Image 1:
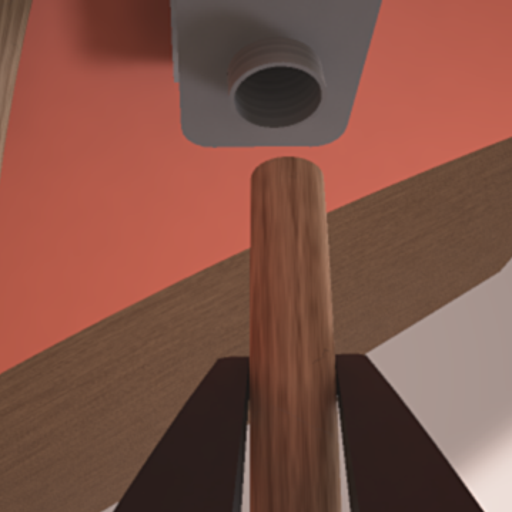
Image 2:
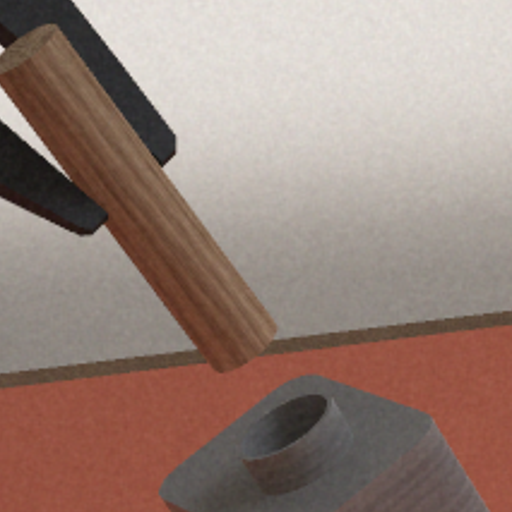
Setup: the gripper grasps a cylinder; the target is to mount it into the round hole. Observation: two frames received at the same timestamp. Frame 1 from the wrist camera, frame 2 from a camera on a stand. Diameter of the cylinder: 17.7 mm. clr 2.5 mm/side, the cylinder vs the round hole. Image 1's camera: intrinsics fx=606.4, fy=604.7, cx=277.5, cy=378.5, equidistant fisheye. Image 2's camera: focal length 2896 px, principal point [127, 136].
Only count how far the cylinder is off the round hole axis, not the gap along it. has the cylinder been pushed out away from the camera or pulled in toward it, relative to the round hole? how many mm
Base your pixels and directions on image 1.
pushed out away from the camera, 5 mm
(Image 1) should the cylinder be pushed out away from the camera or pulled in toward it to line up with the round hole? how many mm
pulled in toward the camera, 5 mm
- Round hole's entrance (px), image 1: [278, 98]
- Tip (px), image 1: [287, 179]
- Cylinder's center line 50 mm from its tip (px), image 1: [292, 373]
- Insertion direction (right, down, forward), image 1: [-0.09, -0.94, 0.33]
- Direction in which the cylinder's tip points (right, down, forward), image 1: [-0.02, -0.94, 0.34]
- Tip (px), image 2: [244, 346]
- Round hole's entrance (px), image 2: [283, 425]
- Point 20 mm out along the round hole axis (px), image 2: [240, 356]
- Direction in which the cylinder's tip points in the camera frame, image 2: [0.56, 0.77, 0.31]
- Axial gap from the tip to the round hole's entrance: 23 mm
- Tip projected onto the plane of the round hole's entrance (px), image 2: [296, 427]
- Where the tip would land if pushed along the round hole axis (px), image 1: [278, 112]
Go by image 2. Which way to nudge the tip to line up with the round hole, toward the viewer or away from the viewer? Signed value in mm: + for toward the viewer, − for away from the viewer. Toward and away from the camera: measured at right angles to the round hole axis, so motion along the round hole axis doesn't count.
-5
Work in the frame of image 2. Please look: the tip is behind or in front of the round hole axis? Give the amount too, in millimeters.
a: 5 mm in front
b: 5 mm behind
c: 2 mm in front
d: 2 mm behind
a
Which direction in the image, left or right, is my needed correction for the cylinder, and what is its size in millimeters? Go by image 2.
Left, 2 mm
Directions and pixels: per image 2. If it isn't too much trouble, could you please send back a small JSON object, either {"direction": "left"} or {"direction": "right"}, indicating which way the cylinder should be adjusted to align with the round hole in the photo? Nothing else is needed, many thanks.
{"direction": "left"}
